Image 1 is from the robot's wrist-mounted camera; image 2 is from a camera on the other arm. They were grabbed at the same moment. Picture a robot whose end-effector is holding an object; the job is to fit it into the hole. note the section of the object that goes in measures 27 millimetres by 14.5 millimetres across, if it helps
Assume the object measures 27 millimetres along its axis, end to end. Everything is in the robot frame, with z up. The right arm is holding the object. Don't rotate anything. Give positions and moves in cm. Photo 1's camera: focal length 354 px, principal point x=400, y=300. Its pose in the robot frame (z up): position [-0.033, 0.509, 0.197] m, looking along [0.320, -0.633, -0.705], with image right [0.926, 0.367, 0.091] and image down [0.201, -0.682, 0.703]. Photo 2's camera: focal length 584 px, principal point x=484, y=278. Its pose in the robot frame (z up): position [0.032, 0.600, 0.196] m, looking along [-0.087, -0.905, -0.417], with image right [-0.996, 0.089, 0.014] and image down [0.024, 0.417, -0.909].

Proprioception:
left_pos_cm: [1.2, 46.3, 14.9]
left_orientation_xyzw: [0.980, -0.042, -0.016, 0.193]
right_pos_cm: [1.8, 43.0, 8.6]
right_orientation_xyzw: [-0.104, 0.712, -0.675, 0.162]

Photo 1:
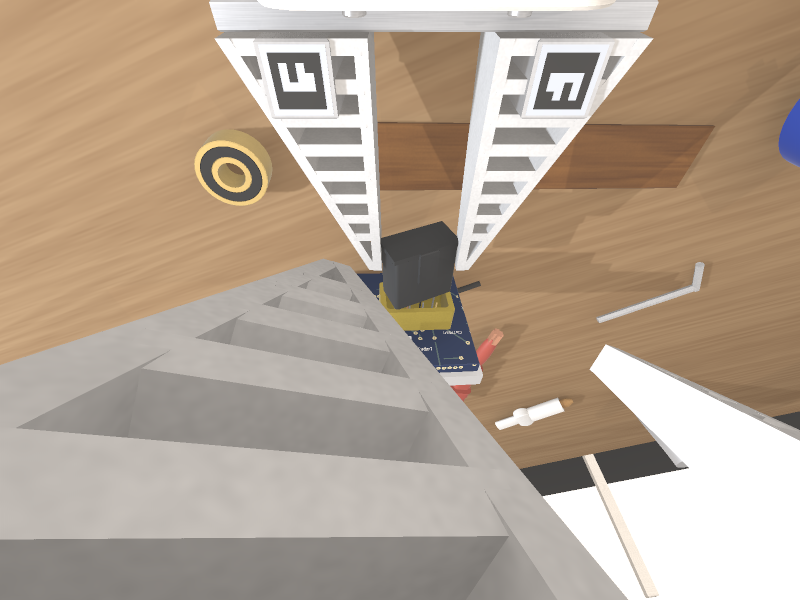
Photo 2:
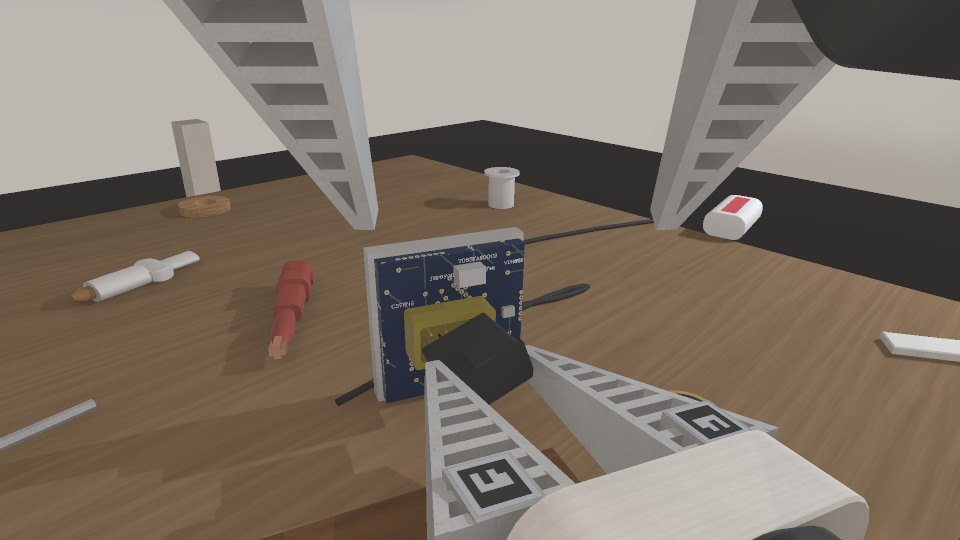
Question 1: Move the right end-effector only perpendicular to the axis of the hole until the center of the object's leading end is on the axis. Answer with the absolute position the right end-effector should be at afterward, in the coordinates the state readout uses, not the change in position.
[1.8, 43.0, 8.6]

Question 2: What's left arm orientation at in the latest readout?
[0.980, -0.042, -0.016, 0.193]

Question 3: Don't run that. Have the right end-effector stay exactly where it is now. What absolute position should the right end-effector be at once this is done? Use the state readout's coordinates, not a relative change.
[1.8, 43.0, 8.6]
